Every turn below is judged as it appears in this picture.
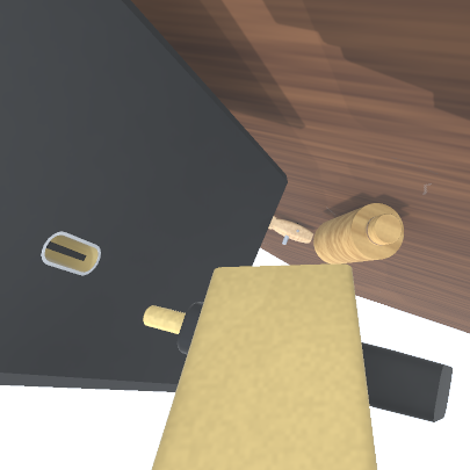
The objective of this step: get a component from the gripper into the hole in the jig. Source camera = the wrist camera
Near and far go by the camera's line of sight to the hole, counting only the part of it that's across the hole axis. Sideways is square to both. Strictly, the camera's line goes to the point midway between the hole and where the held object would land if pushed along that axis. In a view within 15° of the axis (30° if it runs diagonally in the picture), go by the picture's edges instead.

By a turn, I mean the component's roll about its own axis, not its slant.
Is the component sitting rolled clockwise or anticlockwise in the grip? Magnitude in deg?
Anticlockwise, 23°
